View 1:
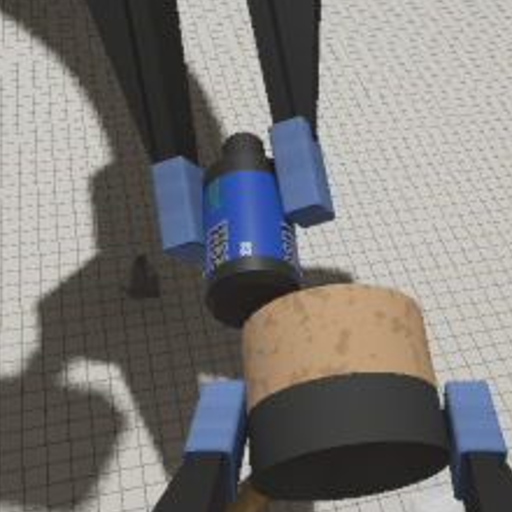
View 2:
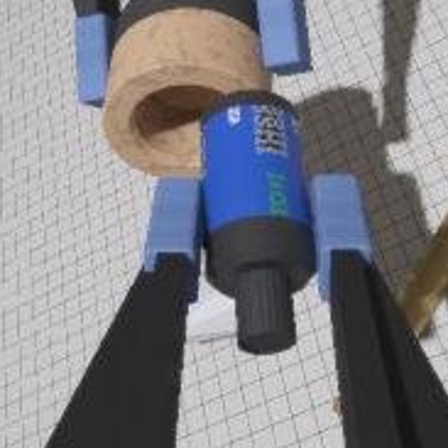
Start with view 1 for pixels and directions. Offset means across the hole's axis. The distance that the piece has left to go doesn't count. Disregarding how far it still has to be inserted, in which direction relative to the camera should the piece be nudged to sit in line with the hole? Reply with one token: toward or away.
away
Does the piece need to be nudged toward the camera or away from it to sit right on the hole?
Away from it
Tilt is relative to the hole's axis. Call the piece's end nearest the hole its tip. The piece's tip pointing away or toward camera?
toward
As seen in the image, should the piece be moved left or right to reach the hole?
Right
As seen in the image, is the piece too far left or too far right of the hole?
Too far left
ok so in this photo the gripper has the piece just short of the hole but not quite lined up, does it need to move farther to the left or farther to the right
farther to the right
